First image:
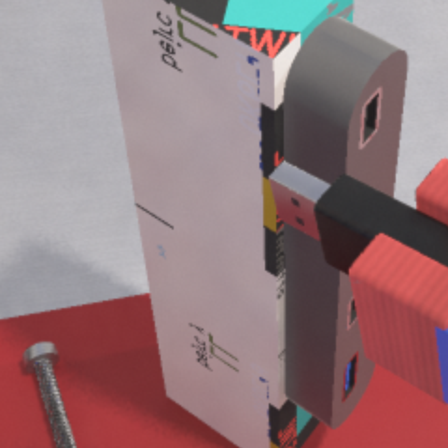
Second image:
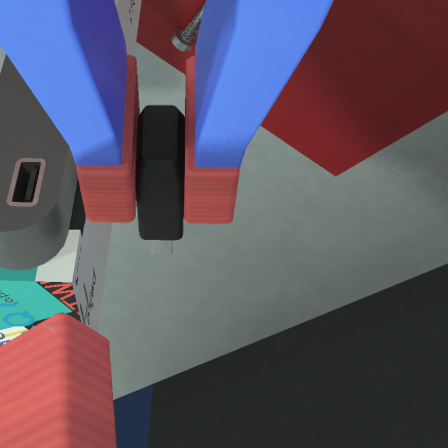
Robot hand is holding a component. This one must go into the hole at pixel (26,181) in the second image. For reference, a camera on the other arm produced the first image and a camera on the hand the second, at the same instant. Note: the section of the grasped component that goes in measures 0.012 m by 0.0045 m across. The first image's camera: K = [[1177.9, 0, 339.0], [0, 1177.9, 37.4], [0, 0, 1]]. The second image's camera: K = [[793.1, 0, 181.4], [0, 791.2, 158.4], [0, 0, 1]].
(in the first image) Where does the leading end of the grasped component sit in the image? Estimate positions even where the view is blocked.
(280, 190)

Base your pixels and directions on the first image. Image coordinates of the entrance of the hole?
(370, 118)

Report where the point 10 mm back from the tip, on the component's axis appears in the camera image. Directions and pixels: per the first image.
(324, 213)

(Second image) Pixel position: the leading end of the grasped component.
(162, 229)

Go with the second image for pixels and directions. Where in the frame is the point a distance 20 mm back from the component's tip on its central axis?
(161, 185)

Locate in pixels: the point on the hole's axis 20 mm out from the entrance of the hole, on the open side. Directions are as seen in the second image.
(11, 124)

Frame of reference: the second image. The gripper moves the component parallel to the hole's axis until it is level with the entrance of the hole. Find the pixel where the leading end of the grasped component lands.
(163, 235)

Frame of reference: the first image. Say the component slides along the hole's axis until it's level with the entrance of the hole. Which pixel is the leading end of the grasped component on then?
(270, 184)

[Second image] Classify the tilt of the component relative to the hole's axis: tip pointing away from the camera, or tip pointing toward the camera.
Away

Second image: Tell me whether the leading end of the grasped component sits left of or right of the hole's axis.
Right

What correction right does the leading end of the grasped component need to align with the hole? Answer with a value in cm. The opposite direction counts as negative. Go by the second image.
-2.88

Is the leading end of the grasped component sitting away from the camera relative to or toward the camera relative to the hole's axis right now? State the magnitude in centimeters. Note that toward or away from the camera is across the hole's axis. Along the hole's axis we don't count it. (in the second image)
2.29 cm toward

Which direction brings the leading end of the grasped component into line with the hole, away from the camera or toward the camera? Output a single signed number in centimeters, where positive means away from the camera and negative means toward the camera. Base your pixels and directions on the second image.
2.29

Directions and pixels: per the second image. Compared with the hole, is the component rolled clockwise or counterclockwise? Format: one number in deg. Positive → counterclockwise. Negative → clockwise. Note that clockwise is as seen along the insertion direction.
2
